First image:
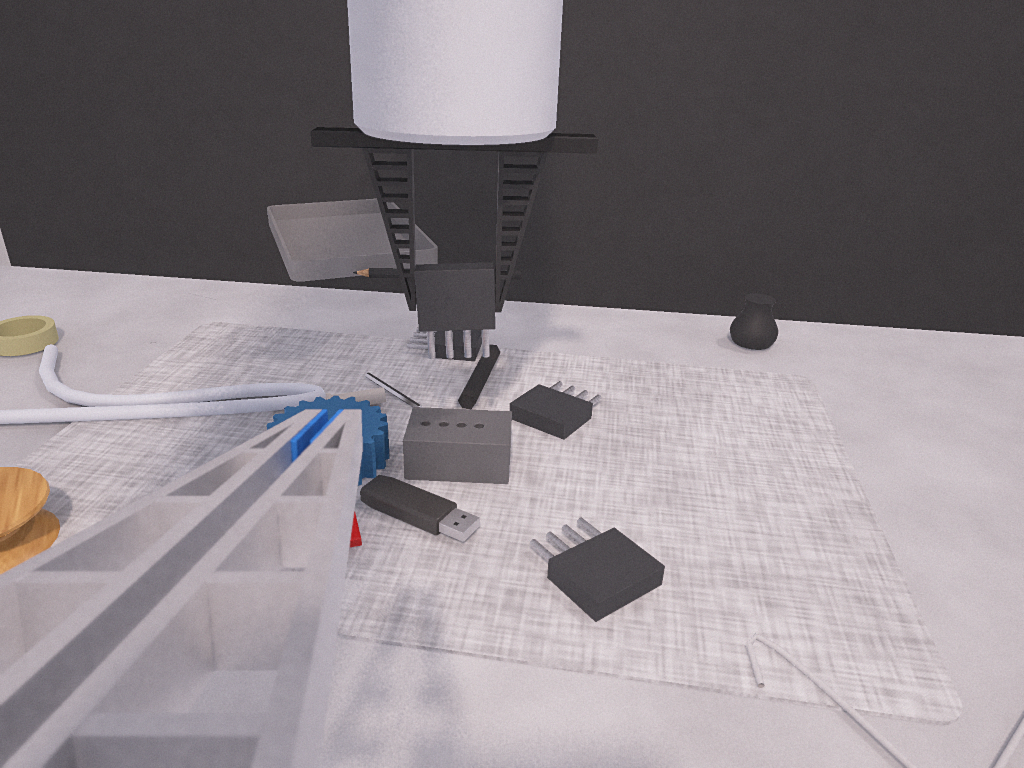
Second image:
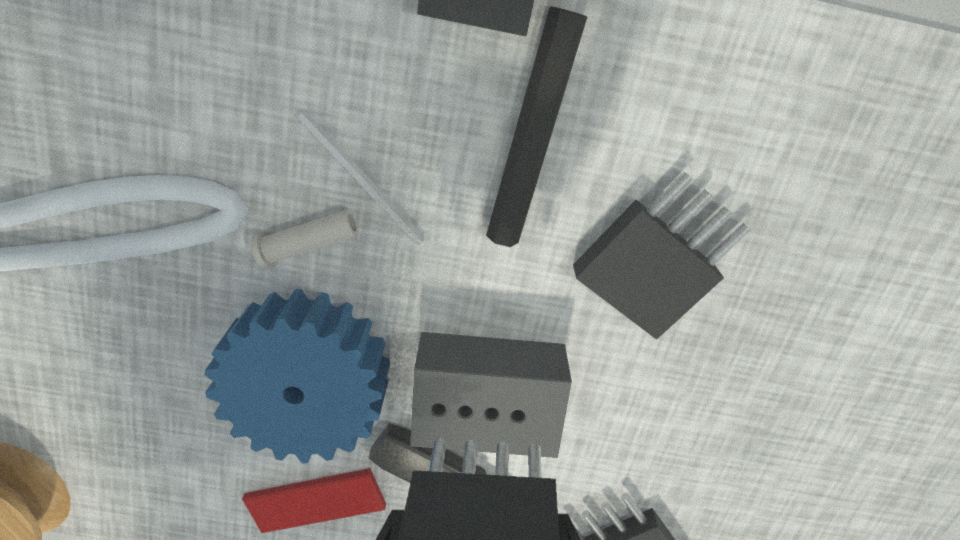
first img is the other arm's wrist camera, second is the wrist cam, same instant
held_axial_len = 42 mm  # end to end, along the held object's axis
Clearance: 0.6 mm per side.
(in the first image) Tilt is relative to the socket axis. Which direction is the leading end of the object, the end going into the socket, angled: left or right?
right

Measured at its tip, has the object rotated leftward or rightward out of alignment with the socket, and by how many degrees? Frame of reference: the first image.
Rightward, 3°

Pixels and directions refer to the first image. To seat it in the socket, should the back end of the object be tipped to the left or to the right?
right

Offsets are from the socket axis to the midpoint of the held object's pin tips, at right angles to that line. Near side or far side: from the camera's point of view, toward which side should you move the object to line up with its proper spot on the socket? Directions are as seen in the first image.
Near side

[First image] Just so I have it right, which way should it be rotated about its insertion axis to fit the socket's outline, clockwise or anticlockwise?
Clockwise

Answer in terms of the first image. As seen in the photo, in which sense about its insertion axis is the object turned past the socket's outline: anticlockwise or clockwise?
anticlockwise

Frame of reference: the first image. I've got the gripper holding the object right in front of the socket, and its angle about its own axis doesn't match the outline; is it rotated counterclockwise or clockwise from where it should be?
It's rotated 4° counterclockwise from where it should be.

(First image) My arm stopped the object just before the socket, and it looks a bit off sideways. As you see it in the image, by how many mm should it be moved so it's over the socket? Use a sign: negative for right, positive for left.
+3.0 mm

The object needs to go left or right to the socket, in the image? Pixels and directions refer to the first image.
Left
